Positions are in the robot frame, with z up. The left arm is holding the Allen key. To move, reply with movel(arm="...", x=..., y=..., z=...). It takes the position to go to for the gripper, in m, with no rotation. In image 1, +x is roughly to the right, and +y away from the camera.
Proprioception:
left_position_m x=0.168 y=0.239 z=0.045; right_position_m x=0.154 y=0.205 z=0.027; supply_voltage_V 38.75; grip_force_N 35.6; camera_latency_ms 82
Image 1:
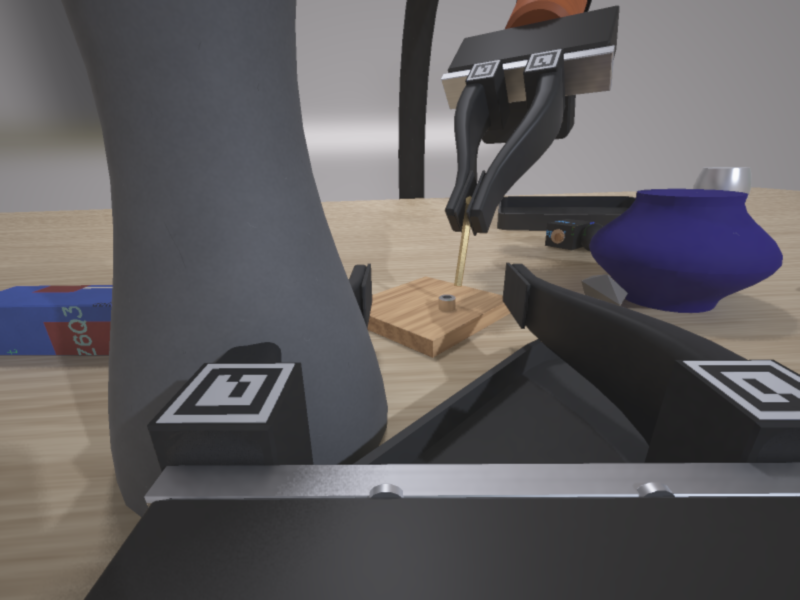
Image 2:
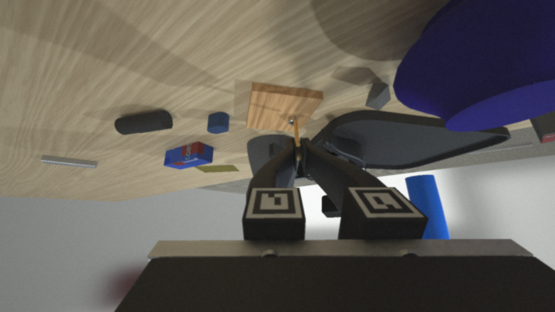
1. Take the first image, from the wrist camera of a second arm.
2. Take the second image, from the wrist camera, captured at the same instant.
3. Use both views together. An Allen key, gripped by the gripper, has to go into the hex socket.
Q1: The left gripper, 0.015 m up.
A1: movel(arm="left", x=0.168, y=0.239, z=0.060)
